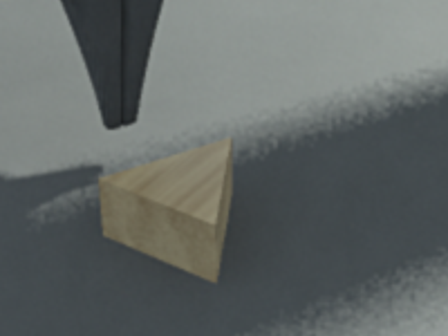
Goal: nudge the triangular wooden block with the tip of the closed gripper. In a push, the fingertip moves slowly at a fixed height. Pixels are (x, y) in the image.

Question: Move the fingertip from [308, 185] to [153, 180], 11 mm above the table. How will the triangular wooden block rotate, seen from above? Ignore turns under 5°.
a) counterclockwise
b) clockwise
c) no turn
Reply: a
